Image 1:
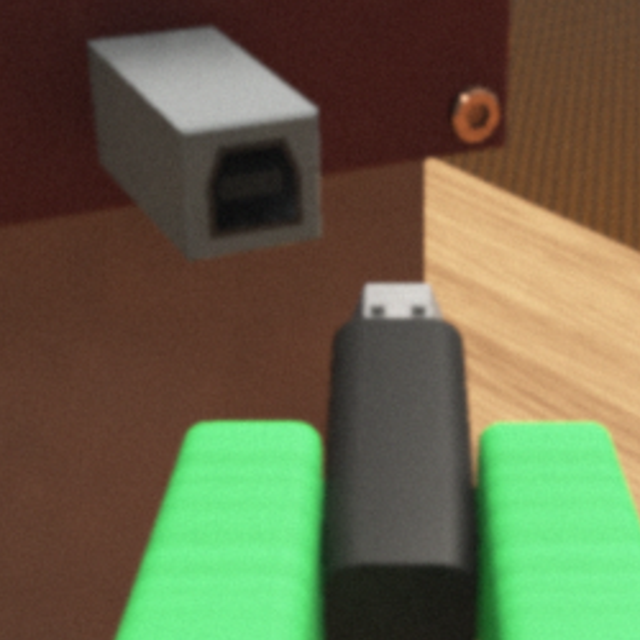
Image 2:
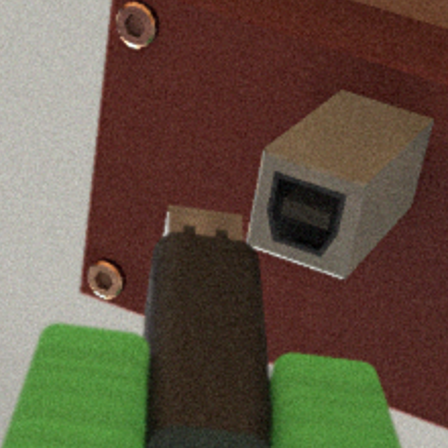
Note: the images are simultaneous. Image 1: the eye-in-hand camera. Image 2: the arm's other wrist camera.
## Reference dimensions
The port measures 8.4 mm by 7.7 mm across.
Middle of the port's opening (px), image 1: (254, 187)
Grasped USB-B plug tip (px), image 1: (397, 320)
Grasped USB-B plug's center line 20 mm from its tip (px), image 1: (398, 433)
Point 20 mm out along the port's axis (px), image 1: (337, 265)
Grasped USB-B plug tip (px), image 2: (200, 239)
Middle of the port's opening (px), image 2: (303, 216)
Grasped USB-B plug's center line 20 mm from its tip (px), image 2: (201, 328)
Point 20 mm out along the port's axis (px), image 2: (240, 273)
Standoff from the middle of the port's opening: 24 mm
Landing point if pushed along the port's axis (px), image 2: (280, 173)
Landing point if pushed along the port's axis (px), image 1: (294, 223)

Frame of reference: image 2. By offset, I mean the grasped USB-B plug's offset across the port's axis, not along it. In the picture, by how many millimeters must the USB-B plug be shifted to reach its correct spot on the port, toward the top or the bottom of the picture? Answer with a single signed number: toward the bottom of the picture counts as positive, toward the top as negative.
+5 mm

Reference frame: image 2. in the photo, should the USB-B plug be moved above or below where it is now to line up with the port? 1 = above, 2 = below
2

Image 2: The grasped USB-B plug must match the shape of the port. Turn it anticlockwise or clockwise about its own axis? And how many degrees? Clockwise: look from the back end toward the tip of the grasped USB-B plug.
0 degrees

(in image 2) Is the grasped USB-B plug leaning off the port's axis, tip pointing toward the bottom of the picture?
No

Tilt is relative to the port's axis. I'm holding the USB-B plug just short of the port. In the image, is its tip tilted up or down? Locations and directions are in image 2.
Up

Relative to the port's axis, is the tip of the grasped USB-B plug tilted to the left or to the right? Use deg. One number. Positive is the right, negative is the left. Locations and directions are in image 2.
-25

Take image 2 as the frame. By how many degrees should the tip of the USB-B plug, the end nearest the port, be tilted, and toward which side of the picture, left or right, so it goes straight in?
25° to the right

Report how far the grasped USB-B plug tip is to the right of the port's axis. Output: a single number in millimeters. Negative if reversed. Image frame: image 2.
-3

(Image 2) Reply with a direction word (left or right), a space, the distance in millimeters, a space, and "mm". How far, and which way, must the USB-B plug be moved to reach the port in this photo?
right 3 mm
